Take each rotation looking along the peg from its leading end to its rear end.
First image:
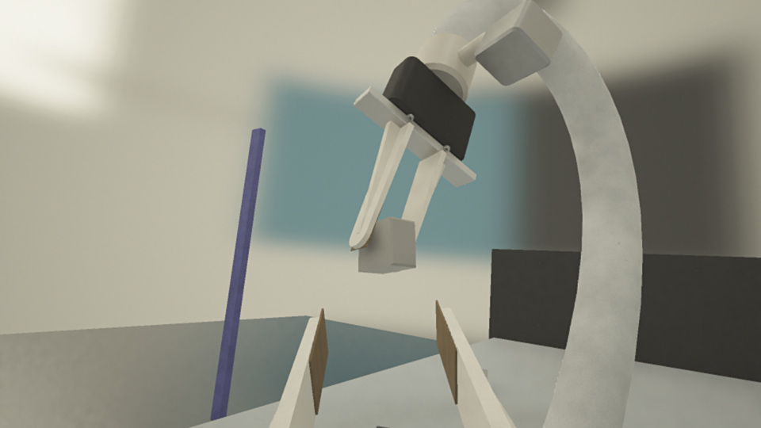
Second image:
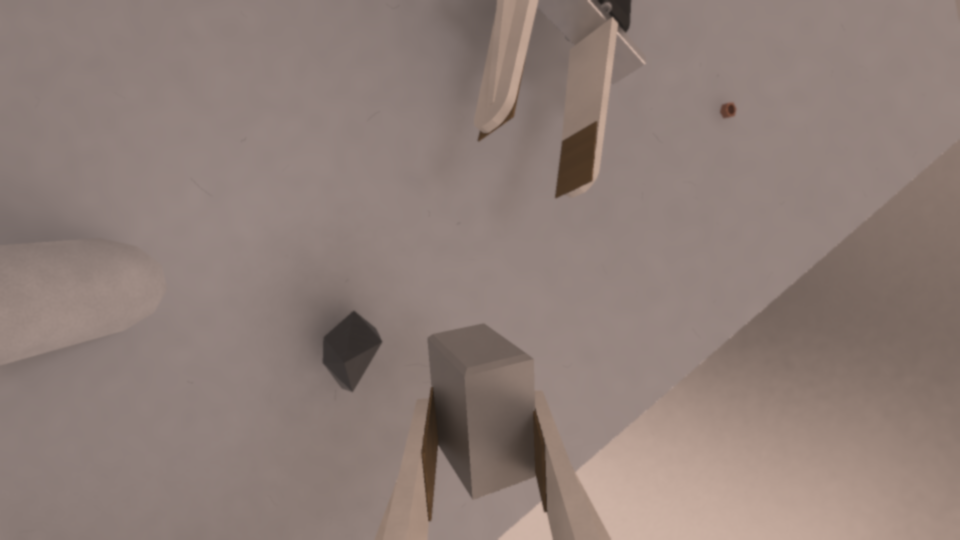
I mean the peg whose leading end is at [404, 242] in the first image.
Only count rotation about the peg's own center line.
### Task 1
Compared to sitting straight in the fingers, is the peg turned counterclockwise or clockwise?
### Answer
Counterclockwise
